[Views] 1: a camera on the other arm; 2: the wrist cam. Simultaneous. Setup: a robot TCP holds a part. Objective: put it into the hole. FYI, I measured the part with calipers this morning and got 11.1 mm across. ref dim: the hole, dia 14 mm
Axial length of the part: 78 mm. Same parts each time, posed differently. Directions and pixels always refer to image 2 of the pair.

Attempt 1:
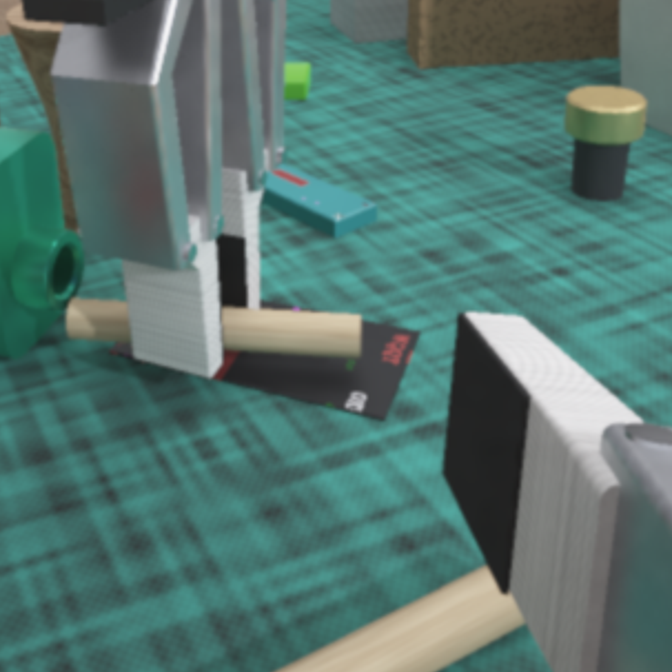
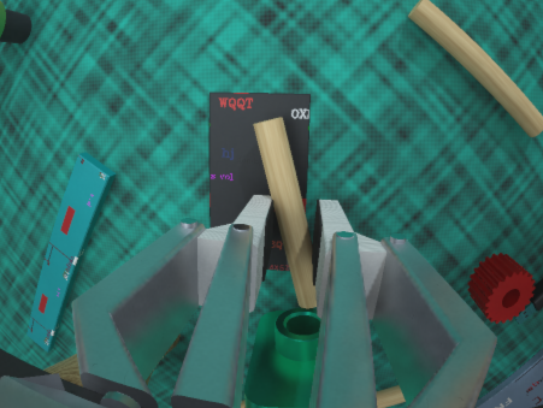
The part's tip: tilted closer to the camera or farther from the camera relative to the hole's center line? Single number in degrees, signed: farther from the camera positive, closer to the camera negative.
0
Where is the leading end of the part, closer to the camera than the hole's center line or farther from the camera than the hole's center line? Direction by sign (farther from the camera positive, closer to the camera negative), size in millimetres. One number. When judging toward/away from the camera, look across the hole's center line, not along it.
+13.4
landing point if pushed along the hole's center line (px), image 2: [311, 304]
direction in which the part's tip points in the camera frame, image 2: [0.24, 0.97, 0.08]

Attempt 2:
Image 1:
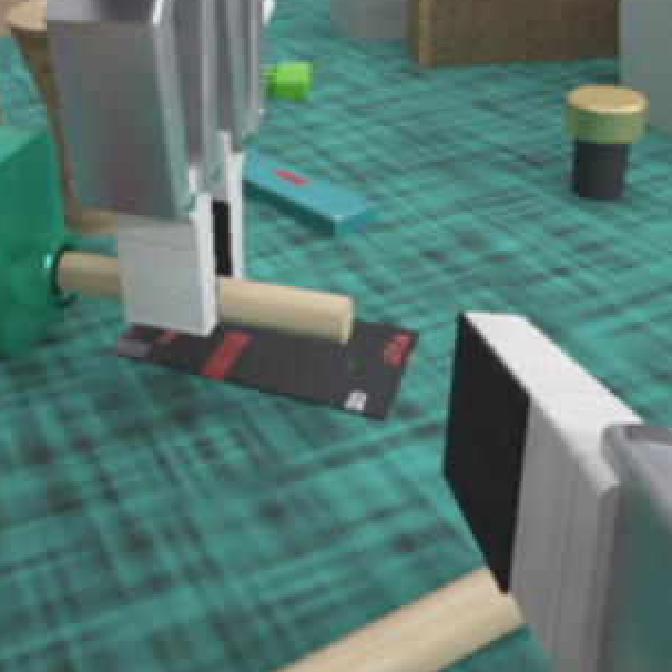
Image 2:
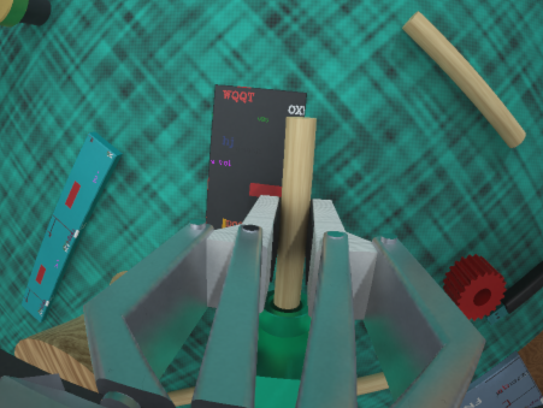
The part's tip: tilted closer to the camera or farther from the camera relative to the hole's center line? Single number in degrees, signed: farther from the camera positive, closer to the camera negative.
0
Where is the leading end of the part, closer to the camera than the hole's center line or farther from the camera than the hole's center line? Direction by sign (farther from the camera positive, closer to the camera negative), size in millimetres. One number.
0.0
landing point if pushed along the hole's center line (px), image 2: [286, 302]
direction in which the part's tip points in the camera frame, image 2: [-0.05, 0.99, 0.13]
